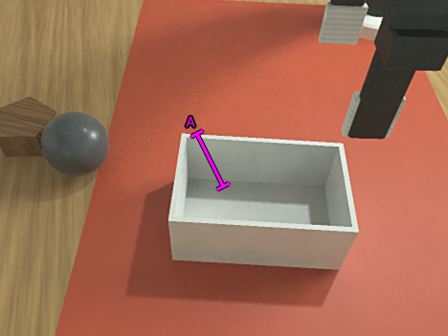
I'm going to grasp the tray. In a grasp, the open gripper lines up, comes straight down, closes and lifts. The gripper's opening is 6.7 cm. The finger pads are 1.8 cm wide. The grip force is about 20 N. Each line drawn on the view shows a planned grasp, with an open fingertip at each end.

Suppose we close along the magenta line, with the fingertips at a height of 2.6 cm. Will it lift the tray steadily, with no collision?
Yes.
